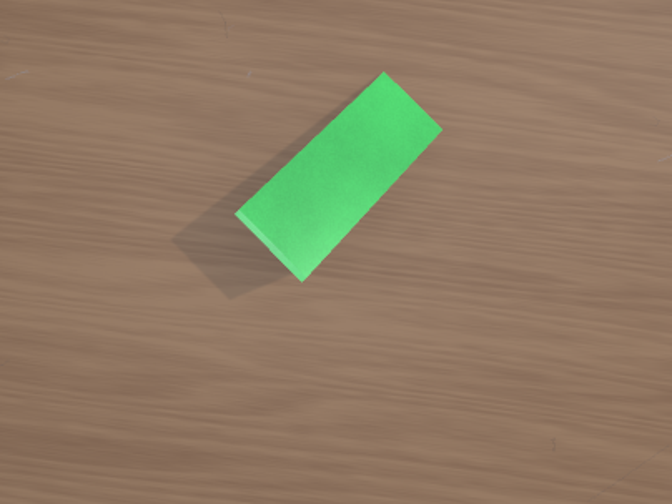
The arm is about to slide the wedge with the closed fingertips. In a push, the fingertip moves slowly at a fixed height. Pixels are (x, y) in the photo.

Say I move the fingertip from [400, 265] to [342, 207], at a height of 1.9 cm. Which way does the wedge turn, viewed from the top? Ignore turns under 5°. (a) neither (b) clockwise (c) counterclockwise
a
